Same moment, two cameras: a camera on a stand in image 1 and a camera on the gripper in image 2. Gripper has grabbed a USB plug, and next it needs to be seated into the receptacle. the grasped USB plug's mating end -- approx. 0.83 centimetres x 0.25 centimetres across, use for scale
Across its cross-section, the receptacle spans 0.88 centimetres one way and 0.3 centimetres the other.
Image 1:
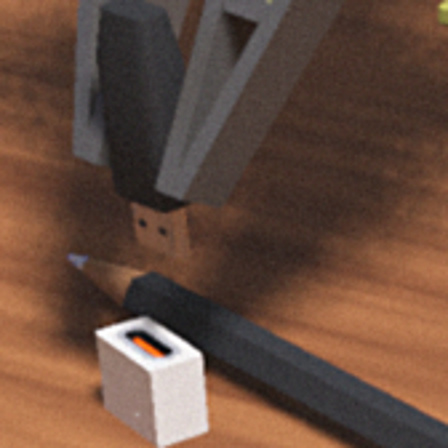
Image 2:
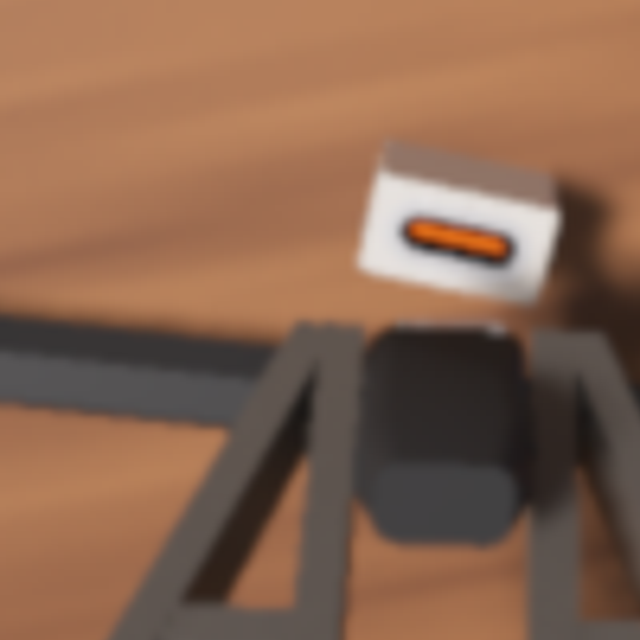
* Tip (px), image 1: (163, 249)
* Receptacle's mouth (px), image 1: (148, 343)
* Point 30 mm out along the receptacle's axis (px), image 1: (125, 112)
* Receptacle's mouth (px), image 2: (458, 241)
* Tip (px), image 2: (447, 338)
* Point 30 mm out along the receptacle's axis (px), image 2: (454, 389)
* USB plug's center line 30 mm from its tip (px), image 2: (443, 504)
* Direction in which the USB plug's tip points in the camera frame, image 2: [-0.02, -0.24, 0.97]
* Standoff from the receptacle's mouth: 11.8 mm
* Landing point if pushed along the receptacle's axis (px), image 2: (448, 284)
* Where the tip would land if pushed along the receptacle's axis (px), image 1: (171, 335)
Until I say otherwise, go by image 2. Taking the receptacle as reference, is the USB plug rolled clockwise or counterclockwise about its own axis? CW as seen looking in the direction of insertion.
Counterclockwise
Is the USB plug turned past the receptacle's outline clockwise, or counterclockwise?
counterclockwise
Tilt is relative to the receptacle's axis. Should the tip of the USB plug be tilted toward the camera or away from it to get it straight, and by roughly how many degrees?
Toward the camera, 2°
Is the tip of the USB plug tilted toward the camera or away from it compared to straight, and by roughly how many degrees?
Away from the camera, 2°
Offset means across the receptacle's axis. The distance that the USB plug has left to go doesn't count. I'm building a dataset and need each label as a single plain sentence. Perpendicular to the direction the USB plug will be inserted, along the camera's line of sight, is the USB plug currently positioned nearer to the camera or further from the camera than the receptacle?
It is positioned further from the camera.
